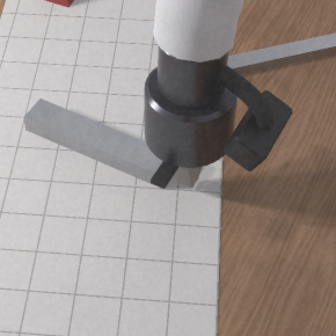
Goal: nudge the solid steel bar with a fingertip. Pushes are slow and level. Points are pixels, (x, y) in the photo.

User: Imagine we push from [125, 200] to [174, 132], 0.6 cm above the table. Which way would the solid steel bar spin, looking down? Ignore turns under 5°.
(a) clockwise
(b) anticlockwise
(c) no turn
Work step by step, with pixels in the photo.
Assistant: In the photo, it goes mostly up.
The center of mass is at [98, 141].
The push's line passes right of the center of mass.
Pushing up, right of the center of mass, turns it counterclockwise.
Answer: b
